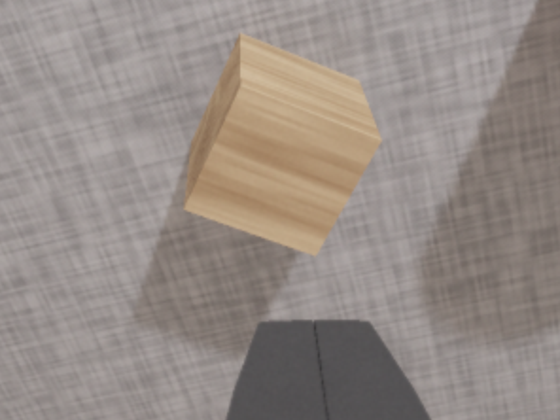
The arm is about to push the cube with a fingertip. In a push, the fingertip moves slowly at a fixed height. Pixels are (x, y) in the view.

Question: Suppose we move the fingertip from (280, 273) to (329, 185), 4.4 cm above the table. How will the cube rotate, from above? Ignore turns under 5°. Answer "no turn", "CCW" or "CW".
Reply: CCW
